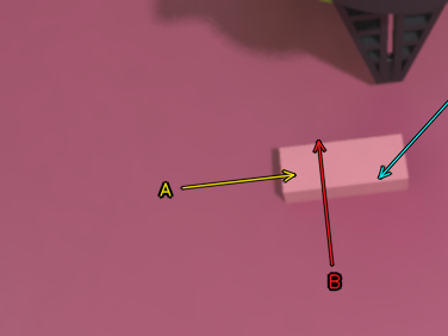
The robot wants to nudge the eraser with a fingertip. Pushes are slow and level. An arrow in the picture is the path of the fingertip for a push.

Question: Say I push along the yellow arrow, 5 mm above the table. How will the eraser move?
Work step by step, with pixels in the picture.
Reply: The push goes from (182, 187) to (293, 175).
In the picture, it goes mostly right.
The center of mass is at (343, 168).
The push's line passes through the center of mass.
Pushing right, through the center of mass, slides it with almost no turn.
Answer: It slides along with almost no turn.
